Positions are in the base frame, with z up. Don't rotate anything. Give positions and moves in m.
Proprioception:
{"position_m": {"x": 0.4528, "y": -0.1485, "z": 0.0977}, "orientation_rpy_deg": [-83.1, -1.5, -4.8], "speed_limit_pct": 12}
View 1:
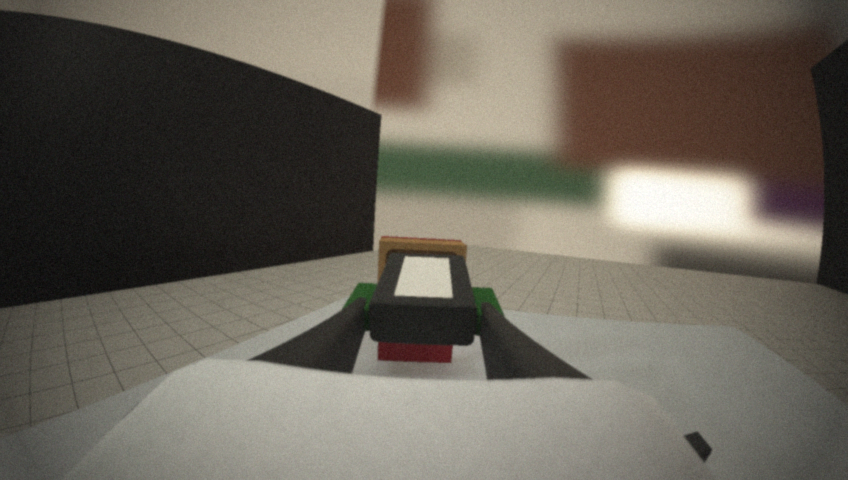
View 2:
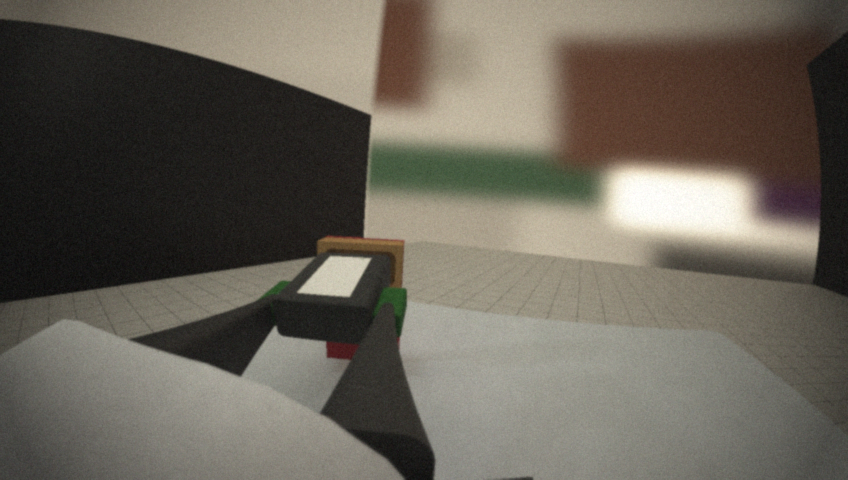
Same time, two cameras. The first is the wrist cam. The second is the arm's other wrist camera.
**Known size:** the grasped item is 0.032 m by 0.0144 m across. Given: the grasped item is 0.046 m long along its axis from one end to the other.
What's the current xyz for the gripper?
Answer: {"x": 0.4528, "y": -0.1485, "z": 0.0977}
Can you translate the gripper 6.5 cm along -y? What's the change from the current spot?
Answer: {"x": 0.0000, "y": -0.0650, "z": 0.0000}
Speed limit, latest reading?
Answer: 12%
